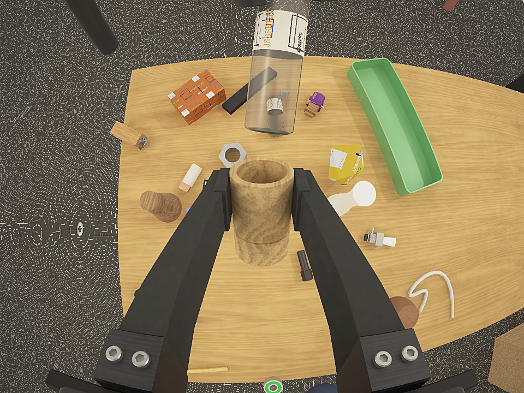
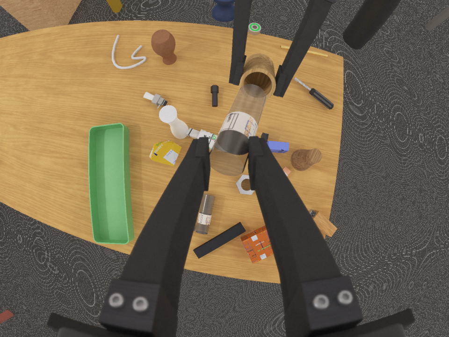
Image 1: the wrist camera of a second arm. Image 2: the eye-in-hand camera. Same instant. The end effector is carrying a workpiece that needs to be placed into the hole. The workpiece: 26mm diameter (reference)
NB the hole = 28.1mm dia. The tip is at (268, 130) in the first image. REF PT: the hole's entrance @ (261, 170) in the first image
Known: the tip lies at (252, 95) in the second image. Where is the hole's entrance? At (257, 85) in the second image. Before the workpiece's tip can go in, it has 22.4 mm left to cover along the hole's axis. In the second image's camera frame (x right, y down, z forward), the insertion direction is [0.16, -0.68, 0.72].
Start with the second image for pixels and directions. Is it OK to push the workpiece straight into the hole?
No. Swing the workpiece's tail end 8.4 degrees right and 11.0 degrees towards the camera, pivoting on its tip. Move the workpiece 3.9 mm right and 1.7 mm towards the camera. Then push it straight in.
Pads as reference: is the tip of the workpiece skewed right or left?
right
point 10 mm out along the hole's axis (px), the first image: (261, 154)
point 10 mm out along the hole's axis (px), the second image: (257, 89)
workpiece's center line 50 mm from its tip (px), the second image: (237, 133)
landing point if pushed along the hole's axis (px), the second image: (253, 86)
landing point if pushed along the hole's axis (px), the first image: (268, 168)
